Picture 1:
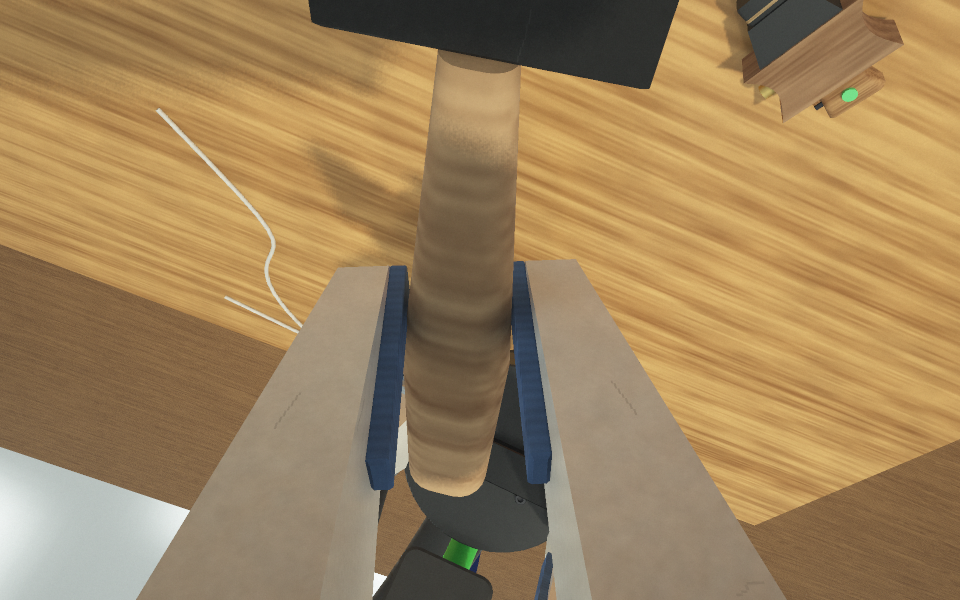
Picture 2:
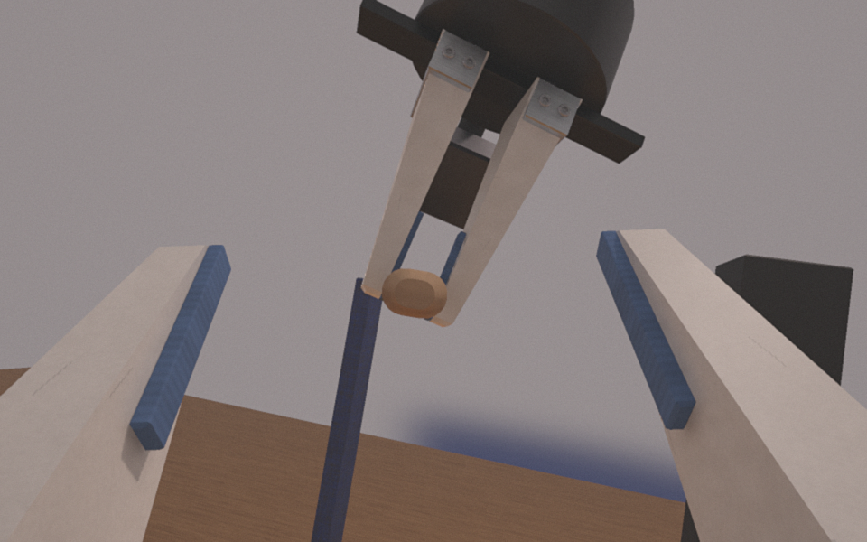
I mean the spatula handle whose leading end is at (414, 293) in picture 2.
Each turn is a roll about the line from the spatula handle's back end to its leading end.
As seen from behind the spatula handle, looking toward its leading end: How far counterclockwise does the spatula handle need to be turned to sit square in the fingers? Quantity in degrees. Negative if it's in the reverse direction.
15
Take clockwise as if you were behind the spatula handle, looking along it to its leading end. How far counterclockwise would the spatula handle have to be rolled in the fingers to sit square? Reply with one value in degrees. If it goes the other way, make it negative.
15
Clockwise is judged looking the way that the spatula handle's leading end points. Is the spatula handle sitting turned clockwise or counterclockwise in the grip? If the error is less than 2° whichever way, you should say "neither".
Clockwise
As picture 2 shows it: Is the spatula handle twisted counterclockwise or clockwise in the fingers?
Counterclockwise
